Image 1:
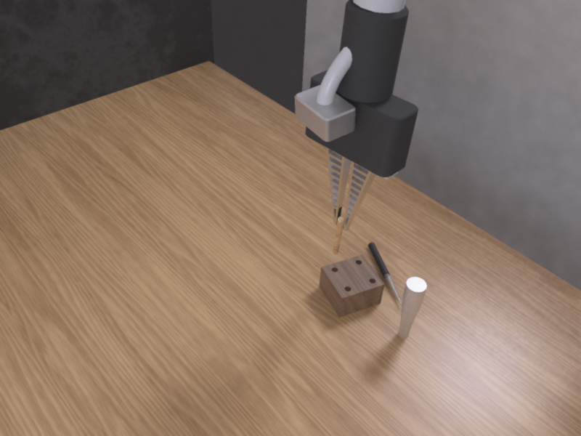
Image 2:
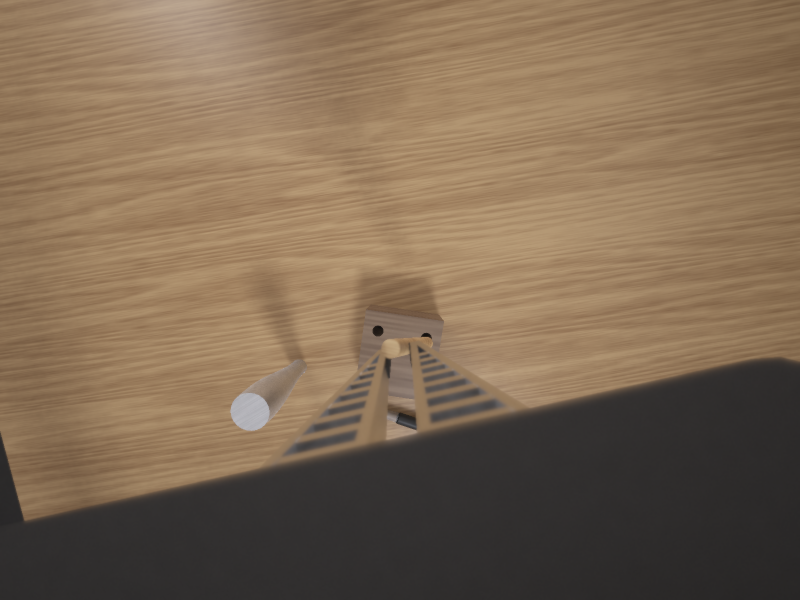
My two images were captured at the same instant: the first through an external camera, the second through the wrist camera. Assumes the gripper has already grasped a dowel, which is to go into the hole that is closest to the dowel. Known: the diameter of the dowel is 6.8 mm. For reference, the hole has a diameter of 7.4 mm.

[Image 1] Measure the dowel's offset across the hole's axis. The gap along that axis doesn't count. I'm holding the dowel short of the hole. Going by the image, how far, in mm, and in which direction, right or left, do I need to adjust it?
1.8 mm, right
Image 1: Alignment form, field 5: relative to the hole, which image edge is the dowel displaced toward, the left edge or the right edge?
Left edge
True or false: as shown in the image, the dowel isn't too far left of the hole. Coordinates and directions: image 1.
False
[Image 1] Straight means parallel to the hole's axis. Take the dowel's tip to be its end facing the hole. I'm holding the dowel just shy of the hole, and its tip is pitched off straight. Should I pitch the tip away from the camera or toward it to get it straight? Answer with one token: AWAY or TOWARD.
TOWARD
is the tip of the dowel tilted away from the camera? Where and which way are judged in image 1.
yes
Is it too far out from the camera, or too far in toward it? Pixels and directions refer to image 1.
Too far in toward the camera, 4.0 mm.
